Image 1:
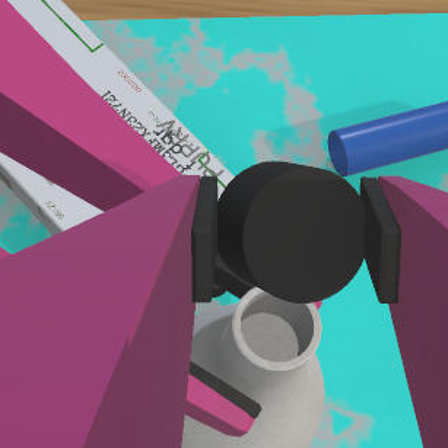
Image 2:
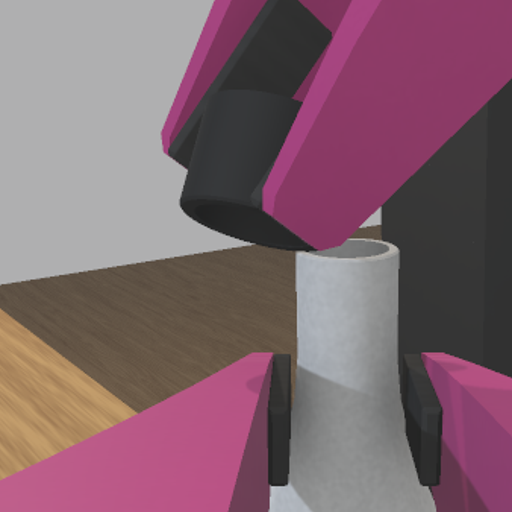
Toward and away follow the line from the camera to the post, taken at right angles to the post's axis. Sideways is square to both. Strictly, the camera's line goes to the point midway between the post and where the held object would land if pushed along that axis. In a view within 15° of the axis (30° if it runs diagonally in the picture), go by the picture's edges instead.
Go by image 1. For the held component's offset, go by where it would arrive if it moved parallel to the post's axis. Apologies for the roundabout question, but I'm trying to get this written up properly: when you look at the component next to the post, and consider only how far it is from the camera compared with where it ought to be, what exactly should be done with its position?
Move it closer to the camera

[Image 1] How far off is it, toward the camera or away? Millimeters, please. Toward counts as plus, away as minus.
-10.5 mm

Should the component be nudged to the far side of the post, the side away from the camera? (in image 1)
No

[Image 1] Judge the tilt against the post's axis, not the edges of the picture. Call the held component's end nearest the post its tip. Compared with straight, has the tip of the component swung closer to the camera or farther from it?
farther

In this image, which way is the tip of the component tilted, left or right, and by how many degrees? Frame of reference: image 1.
Left, 24 degrees

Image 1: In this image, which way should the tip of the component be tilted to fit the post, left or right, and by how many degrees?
Right, 24 degrees

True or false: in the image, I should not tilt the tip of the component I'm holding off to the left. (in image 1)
True

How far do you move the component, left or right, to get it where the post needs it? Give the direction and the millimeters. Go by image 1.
6.4 mm right

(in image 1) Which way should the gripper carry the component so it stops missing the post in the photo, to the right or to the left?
It should carry it to the right.
